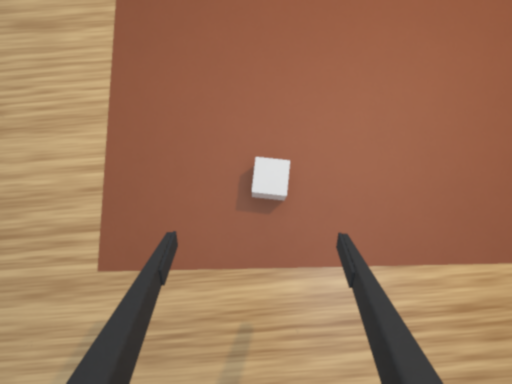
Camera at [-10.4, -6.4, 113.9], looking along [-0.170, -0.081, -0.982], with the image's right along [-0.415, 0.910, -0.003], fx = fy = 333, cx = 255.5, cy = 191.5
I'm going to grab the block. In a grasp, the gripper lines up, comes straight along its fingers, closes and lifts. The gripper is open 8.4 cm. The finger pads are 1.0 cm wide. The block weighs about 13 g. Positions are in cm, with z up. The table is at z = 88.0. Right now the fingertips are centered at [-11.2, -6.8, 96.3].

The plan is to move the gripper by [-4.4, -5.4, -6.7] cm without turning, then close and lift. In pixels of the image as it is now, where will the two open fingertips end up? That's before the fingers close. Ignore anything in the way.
[160, 160] and [271, 161]

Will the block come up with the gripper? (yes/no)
no

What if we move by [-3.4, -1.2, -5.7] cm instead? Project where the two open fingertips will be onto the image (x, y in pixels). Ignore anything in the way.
[202, 191] and [320, 192]

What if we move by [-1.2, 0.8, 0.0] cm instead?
[201, 223] and [360, 225]

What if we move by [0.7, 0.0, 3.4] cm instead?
[151, 249] and [349, 251]

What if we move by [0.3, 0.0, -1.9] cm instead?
[182, 245] and [327, 246]
